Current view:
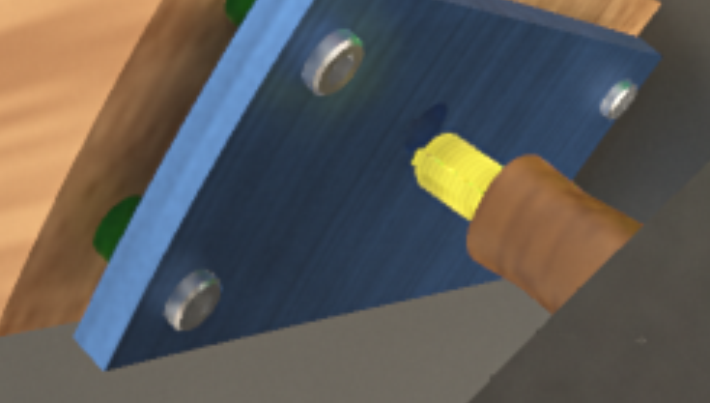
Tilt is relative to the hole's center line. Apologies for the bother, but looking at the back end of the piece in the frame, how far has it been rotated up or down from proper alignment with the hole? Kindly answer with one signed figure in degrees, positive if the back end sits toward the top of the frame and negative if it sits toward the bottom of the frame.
+5°
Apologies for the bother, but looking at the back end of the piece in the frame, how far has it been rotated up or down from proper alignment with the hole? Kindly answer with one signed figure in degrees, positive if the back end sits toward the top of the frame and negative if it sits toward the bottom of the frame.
+5°
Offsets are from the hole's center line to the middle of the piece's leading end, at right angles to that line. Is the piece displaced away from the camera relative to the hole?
No
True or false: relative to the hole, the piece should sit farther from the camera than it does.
True
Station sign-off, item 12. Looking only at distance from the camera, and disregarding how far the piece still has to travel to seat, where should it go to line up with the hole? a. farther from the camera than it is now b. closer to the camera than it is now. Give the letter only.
a
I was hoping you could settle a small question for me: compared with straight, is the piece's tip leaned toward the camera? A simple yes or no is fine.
No
